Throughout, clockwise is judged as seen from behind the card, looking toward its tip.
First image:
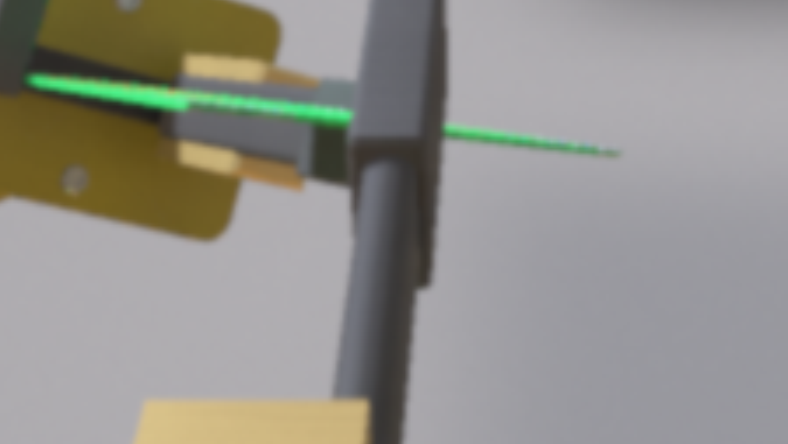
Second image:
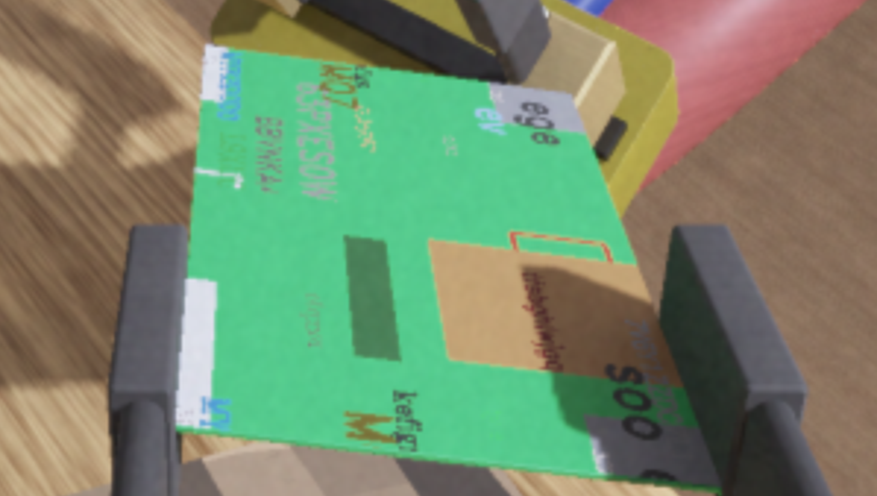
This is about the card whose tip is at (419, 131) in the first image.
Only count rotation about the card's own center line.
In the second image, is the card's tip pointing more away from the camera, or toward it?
away
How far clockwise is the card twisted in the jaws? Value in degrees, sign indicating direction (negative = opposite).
8
